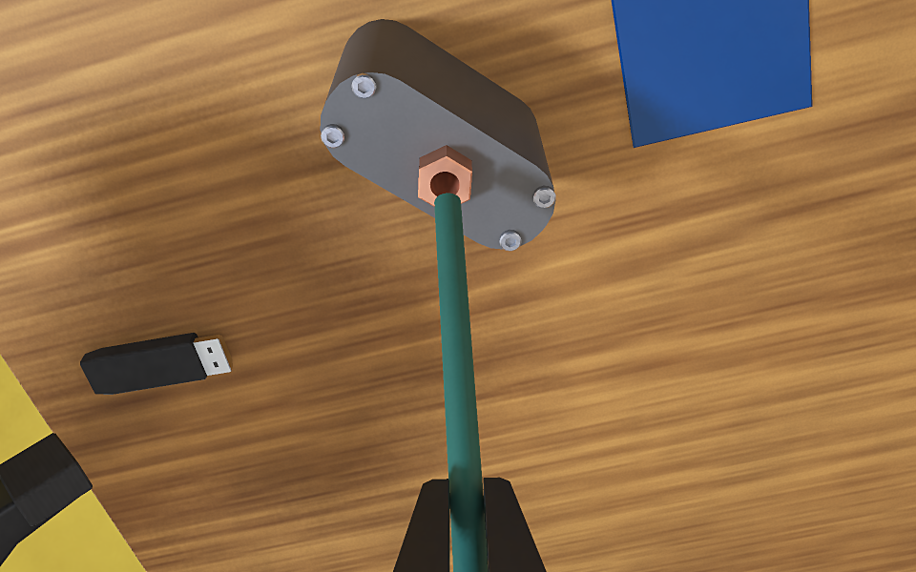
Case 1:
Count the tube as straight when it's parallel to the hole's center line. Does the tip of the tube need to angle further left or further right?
Further right
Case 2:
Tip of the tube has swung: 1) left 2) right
1
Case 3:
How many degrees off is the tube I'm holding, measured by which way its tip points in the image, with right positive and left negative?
-2.4°
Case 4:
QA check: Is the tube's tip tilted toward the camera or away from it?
The tip is tilted 21.4° toward the camera.
